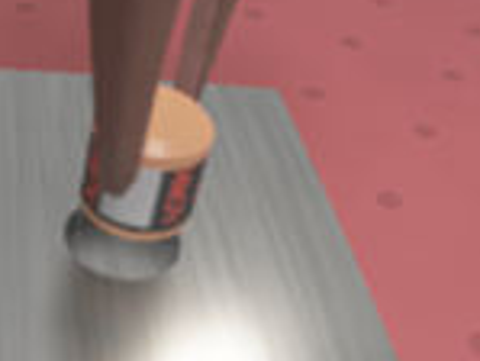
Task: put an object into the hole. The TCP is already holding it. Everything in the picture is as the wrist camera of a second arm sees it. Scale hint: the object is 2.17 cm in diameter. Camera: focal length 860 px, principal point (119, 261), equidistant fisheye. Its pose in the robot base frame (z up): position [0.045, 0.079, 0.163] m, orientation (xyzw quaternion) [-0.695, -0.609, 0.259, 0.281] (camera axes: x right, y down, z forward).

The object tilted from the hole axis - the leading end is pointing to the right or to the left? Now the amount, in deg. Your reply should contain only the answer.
0°
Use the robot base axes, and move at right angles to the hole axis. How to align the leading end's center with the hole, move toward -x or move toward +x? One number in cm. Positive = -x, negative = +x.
0.05
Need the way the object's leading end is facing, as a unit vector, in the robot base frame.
[0.00, -0.18, -0.98]
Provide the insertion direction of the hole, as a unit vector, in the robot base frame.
[0.00, -0.18, -0.98]
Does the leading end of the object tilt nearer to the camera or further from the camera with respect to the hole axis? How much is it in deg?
0°
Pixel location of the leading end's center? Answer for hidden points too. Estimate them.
(134, 208)
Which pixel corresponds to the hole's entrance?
(123, 237)
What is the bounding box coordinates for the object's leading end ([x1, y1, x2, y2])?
[88, 179, 179, 240]
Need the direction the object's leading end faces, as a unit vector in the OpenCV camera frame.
[-0.16, 0.71, 0.68]
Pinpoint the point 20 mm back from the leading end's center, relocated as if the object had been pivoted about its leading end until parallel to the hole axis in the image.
(153, 123)
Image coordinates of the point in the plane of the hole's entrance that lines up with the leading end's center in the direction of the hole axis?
(127, 238)
